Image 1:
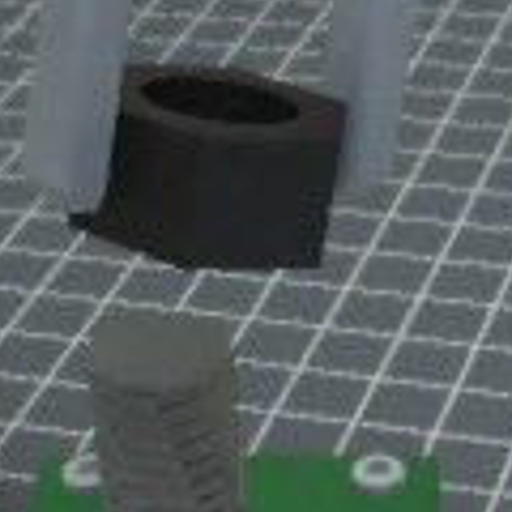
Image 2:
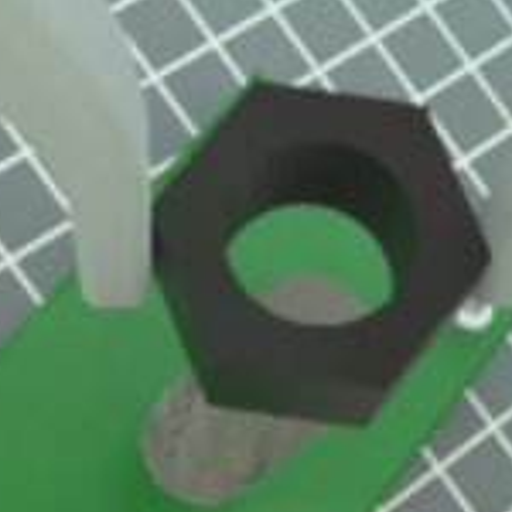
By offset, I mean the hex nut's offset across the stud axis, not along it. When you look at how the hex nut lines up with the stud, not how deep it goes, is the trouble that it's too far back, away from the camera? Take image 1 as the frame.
Yes
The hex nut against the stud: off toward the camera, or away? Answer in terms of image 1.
away
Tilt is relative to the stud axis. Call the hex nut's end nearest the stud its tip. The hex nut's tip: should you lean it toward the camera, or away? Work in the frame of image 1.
away
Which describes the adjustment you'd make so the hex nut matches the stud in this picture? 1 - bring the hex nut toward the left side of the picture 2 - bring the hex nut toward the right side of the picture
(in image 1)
1
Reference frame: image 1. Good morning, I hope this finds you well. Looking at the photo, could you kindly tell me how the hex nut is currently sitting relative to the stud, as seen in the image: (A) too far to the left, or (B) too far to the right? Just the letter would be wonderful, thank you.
B
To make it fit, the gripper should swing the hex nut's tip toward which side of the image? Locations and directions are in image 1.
Right
